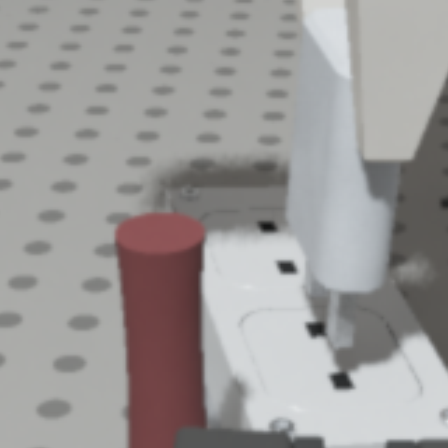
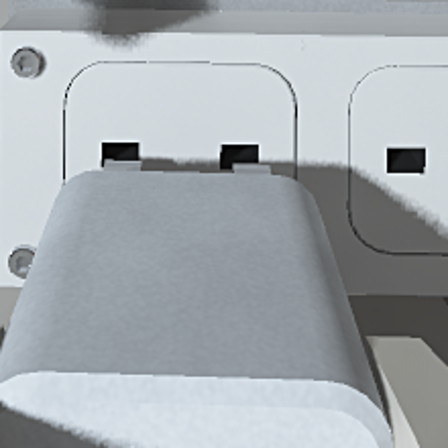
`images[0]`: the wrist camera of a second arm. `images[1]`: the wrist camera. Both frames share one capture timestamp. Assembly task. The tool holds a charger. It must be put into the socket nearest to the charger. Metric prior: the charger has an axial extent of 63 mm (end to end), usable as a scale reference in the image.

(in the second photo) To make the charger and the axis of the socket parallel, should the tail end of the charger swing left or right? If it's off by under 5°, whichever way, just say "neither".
neither
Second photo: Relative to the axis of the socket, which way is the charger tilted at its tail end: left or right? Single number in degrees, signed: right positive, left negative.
0
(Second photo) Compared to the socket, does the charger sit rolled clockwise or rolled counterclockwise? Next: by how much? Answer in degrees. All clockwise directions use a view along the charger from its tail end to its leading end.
1° clockwise
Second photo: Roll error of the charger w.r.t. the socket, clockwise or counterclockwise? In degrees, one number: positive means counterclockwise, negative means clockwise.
-1
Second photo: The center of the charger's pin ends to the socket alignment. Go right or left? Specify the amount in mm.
1.4 mm left
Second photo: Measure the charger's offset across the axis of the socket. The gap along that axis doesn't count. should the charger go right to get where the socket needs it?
no
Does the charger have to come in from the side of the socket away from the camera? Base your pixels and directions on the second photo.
No
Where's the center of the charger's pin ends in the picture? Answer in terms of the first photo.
(326, 315)
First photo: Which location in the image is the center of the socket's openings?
(328, 355)
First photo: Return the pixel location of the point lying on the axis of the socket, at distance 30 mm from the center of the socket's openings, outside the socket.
(342, 233)
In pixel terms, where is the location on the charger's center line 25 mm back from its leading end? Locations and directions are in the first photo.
(337, 212)
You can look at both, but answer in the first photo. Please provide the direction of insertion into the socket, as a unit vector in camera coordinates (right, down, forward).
[-0.10, 0.87, 0.49]
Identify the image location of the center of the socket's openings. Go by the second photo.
(179, 156)
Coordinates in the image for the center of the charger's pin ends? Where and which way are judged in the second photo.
(186, 172)
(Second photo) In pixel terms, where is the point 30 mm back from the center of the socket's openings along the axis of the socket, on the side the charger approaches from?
(176, 241)
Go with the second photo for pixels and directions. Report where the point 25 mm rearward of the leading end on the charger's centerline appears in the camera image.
(185, 249)
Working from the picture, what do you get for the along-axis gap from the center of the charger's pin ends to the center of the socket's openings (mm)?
9.3
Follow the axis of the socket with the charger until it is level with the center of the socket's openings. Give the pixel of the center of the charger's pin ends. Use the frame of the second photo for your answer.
(187, 151)
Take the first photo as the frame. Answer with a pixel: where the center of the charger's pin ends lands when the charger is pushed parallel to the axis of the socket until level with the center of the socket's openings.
(322, 351)
